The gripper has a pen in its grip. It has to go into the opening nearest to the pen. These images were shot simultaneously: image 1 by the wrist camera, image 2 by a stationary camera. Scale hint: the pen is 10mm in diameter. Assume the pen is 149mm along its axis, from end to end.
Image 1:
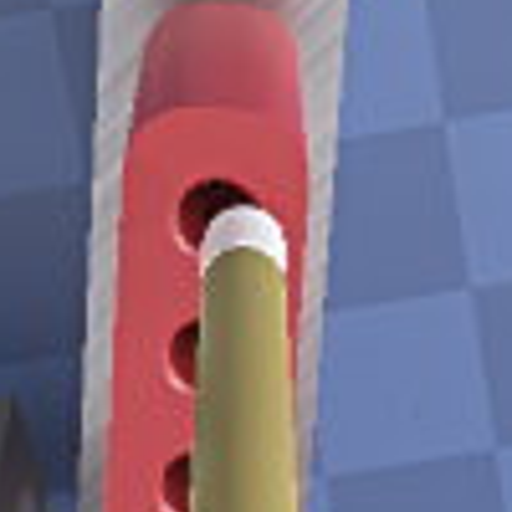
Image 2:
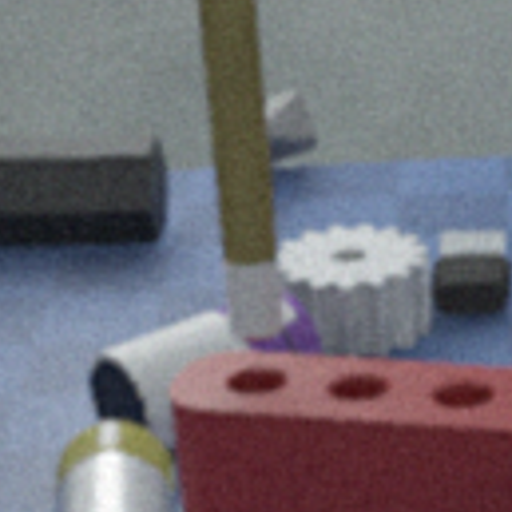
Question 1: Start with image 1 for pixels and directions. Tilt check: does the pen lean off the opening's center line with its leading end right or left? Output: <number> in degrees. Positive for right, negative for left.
0
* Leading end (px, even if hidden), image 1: (243, 242)
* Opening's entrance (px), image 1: (216, 219)
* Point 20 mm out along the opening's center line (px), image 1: (214, 275)
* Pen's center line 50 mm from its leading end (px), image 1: (243, 409)
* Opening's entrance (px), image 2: (256, 380)
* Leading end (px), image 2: (257, 331)
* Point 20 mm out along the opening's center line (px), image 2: (246, 279)
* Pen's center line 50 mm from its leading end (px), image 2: (233, 66)
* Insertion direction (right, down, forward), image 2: [0.04, 0.86, 0.50]
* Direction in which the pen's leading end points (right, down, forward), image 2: [0.04, 0.86, 0.50]
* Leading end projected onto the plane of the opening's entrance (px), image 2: (261, 372)
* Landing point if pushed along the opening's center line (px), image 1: (243, 220)
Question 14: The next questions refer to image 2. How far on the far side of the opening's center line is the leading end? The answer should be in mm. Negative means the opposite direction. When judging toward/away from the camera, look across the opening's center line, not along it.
3.4
